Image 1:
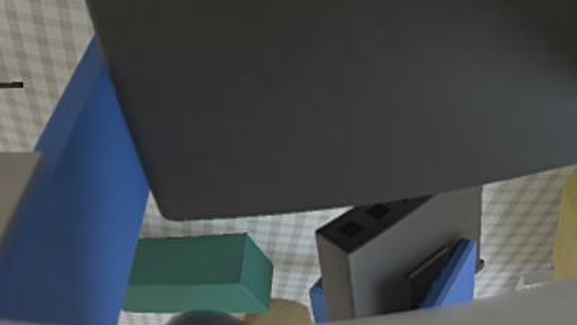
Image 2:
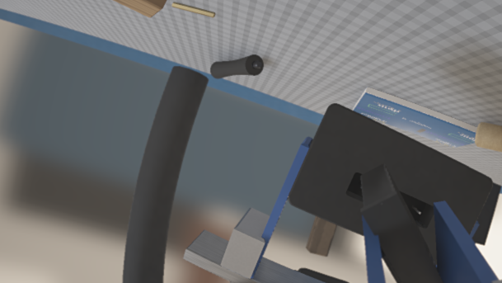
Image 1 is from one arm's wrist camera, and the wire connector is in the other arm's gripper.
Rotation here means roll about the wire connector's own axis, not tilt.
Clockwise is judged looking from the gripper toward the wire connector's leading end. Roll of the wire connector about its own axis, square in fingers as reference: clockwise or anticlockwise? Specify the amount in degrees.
anticlockwise, 20°

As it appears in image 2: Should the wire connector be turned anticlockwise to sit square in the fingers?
no

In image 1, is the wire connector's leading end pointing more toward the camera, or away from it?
toward

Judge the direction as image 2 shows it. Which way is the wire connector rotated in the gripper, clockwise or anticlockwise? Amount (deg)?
anticlockwise, 20°
